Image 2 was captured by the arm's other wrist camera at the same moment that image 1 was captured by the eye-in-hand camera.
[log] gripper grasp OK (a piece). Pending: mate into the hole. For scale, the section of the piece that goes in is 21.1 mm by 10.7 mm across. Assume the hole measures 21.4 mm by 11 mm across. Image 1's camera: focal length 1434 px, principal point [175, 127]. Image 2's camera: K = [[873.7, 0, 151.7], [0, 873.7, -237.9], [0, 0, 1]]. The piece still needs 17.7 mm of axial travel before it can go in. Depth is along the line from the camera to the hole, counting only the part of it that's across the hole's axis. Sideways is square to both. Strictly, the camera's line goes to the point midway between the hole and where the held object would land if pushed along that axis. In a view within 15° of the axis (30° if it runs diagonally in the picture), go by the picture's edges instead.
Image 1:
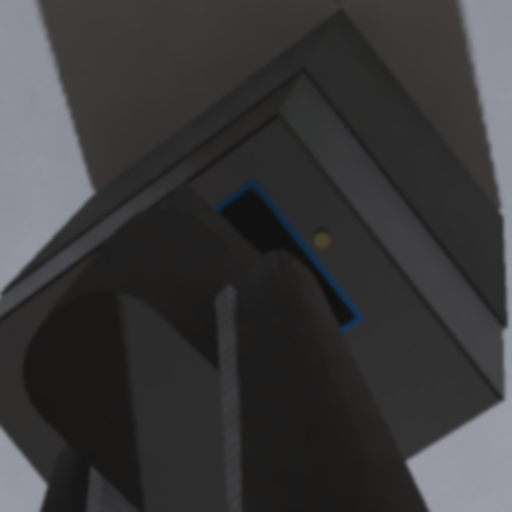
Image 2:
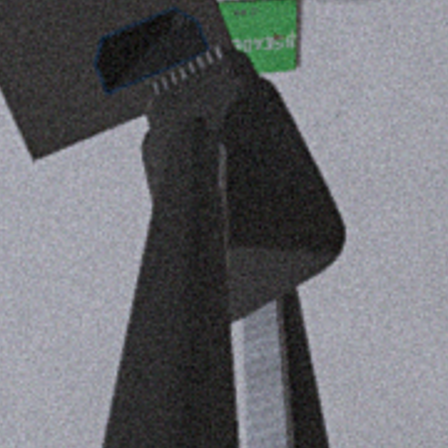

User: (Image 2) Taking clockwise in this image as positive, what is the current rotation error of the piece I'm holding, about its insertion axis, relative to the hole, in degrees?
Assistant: -8°

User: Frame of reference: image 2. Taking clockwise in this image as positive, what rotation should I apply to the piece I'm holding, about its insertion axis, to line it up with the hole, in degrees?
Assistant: +8°
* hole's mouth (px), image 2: [148, 47]
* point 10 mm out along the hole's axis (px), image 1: [259, 302]

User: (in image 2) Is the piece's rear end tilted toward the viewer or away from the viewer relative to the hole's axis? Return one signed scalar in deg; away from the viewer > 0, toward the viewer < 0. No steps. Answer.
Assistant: 2

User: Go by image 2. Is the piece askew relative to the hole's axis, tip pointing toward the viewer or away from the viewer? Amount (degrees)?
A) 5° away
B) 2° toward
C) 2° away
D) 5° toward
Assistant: B

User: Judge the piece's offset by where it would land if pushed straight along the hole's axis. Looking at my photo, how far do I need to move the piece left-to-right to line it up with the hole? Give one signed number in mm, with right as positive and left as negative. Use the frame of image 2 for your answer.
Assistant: -6.9 mm
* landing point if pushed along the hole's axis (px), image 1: [243, 228]
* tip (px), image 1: [219, 274]
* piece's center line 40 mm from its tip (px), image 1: [152, 412]
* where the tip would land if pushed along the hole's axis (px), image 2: [181, 38]
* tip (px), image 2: [198, 85]
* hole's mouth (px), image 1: [271, 275]
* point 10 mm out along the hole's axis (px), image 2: [155, 73]
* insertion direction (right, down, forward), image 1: [0.21, -0.23, 0.95]
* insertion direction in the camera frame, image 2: [-0.14, -0.18, 0.98]
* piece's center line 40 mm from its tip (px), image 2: [258, 252]

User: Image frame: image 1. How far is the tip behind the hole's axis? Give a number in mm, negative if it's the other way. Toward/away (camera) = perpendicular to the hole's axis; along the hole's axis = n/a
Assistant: -4.1

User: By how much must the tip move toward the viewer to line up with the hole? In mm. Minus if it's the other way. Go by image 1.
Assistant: -4.1
